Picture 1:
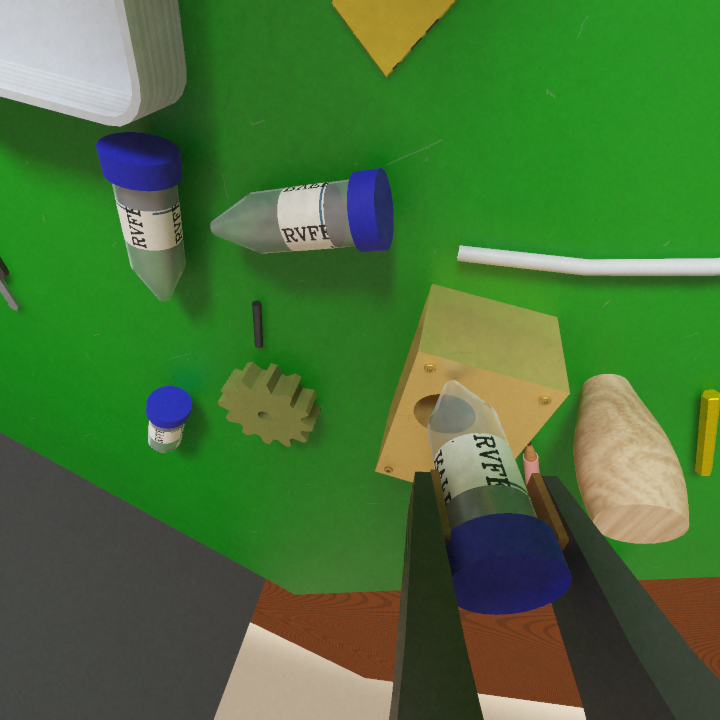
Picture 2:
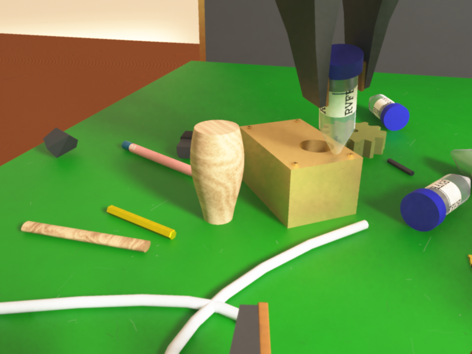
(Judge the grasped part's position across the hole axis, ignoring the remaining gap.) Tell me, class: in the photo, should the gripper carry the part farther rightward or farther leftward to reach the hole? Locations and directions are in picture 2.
It should carry it farther leftward.
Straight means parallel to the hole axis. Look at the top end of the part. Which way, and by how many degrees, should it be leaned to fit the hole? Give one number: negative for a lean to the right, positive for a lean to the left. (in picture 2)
-3°
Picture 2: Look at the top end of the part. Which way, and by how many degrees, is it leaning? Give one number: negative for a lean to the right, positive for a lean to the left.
+3°
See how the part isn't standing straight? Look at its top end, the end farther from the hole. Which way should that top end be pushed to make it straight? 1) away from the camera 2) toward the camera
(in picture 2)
1
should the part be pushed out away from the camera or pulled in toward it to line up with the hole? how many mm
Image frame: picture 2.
pushed out away from the camera, 14.0 mm
